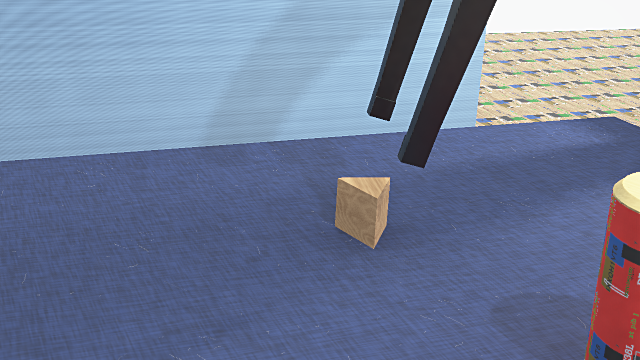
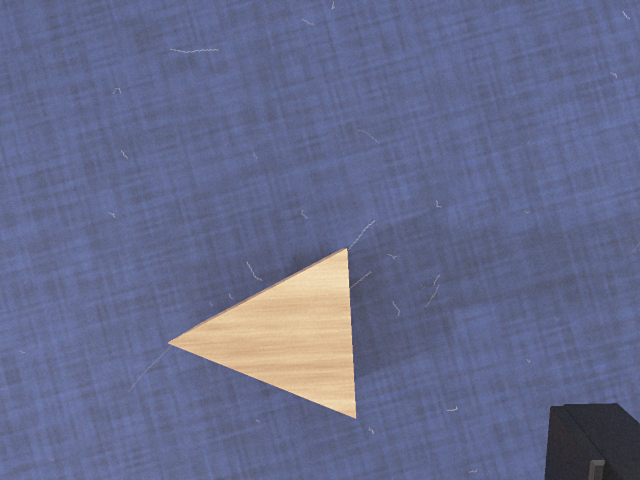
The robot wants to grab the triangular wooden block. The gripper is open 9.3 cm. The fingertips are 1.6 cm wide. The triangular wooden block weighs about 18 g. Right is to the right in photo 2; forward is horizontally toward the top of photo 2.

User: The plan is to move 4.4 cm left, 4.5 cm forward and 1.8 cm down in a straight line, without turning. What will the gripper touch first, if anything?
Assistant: Nothing
